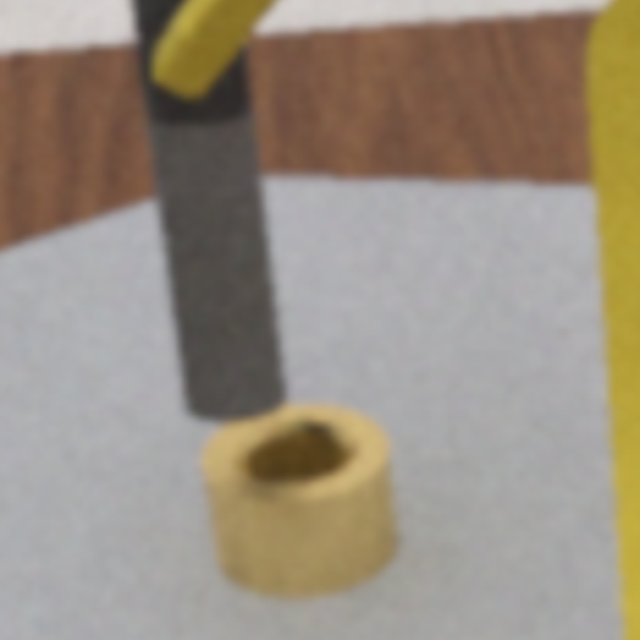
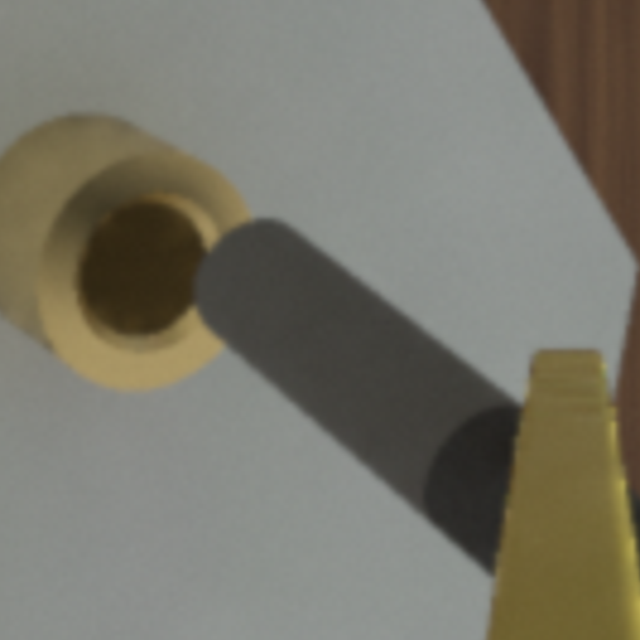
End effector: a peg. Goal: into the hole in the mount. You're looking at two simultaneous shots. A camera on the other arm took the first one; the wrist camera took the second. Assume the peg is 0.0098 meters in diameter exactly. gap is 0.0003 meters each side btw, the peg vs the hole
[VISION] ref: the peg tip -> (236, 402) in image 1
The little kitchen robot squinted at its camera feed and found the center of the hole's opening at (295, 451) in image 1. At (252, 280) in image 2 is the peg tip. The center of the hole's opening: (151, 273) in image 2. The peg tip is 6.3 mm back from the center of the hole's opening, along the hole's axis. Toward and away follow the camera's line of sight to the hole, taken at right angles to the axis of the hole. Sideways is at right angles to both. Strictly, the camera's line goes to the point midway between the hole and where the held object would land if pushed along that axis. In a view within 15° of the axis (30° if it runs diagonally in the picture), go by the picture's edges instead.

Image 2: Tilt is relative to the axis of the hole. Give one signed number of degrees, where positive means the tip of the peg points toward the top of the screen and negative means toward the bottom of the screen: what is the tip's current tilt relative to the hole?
6
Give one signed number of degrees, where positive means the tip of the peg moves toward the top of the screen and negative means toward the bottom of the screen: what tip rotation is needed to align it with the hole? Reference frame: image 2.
-6
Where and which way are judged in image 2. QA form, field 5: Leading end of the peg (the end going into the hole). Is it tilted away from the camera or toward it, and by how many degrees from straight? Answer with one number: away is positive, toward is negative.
-5°
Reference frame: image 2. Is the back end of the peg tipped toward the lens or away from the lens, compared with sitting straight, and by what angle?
Away from the lens, 5°
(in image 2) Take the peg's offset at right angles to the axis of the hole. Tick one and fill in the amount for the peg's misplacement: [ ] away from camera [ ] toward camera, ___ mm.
Away from camera, 3.6 mm
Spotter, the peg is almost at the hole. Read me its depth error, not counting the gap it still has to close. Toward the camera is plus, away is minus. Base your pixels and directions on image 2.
-3.6 mm
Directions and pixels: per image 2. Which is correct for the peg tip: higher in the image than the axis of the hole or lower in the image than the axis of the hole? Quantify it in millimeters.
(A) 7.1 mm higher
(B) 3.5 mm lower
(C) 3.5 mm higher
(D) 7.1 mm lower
C
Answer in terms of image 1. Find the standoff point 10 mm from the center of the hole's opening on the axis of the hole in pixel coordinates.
(284, 364)
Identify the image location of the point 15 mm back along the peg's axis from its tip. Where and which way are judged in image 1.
(218, 258)
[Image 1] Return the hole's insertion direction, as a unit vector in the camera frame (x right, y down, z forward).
[-0.03, 0.82, 0.58]
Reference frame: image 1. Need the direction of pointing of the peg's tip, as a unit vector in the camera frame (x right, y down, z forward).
[-0.01, 0.88, 0.47]
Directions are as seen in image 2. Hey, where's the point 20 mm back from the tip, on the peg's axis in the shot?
(403, 404)
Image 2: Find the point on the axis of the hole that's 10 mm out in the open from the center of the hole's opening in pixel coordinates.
(218, 315)
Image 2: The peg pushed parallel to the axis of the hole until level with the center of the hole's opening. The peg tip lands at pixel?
(210, 255)
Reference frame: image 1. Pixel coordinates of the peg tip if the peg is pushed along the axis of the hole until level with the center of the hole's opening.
(244, 457)
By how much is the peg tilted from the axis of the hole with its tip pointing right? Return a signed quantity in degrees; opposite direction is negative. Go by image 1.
-1
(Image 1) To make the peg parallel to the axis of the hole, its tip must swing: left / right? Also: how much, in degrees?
1° right
